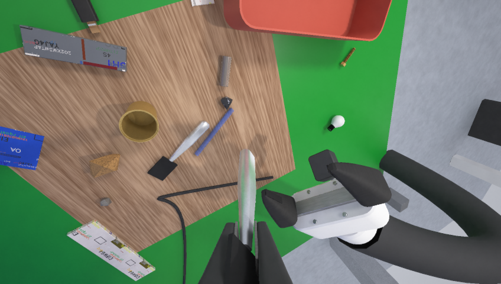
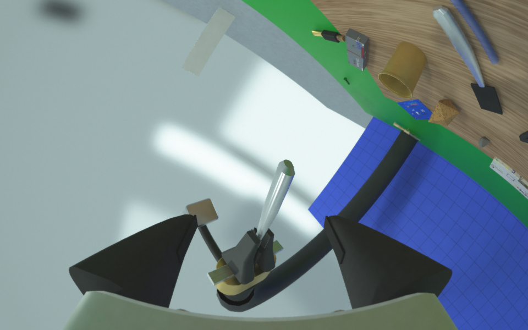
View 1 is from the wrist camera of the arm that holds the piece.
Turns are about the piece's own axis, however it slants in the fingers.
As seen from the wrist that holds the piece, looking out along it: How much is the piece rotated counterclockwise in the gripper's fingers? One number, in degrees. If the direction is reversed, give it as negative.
+26.9
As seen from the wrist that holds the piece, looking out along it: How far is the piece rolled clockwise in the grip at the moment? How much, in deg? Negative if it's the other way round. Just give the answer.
-26.9
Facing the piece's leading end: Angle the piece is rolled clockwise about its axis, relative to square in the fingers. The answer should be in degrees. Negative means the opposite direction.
+26.9
